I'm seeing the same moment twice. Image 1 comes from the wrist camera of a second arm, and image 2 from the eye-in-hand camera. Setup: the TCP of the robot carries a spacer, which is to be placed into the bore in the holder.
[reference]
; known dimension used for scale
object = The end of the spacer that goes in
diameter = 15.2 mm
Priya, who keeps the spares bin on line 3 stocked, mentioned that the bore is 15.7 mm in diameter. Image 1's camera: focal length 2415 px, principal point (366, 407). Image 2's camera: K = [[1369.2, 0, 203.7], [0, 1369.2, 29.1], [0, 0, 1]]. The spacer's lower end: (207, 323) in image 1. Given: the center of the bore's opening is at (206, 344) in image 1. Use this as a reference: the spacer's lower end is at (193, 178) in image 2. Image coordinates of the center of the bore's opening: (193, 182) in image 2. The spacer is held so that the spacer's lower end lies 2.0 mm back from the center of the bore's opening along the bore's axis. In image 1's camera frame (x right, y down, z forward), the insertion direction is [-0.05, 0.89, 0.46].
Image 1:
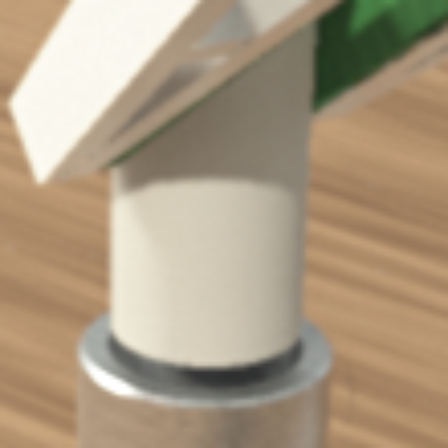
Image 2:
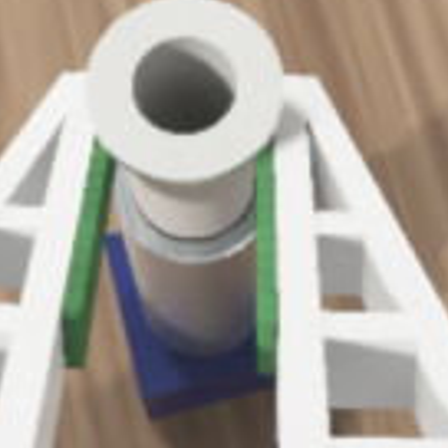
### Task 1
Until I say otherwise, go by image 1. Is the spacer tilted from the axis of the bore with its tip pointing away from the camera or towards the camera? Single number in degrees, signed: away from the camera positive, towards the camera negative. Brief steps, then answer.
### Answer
If it were straight, the spacer would be seen about 64° from end-on
It's seen about 64° from end-on
Its tail end leans 64 - 64 = 0°
So: 0
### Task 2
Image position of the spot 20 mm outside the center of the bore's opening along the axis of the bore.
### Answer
(212, 109)
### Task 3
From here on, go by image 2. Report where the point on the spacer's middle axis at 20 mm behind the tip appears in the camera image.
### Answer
(187, 122)
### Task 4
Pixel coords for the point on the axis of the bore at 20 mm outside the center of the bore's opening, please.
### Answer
(189, 127)
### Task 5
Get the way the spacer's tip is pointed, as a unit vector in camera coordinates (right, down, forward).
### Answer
[0.02, 0.41, 0.91]
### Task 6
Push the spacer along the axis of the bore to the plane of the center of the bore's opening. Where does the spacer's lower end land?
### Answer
(193, 183)
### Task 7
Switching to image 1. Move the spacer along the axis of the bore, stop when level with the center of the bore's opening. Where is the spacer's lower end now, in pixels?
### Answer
(206, 345)
